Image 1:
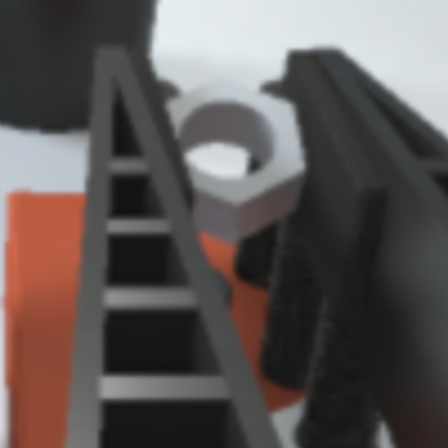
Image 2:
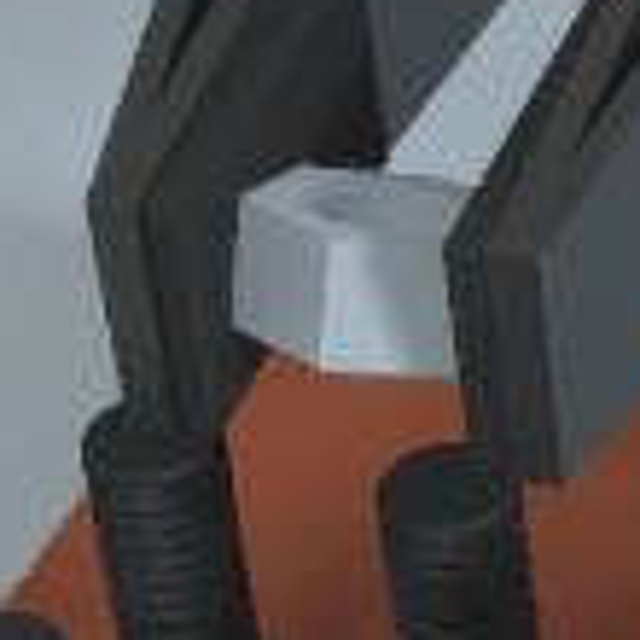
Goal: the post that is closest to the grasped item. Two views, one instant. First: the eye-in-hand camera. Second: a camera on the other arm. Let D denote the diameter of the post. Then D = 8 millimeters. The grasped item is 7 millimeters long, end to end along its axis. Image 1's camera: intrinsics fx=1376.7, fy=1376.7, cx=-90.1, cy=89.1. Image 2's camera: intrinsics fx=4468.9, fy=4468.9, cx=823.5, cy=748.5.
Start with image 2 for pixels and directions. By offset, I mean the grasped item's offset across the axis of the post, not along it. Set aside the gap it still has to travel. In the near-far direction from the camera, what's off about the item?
It's too near the camera.
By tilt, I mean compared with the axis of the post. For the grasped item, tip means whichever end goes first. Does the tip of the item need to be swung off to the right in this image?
Yes.
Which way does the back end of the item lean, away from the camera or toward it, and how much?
Away from the camera, 17 degrees.
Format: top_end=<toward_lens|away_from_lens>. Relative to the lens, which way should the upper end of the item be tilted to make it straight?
top_end=toward_lens
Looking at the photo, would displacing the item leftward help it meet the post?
No
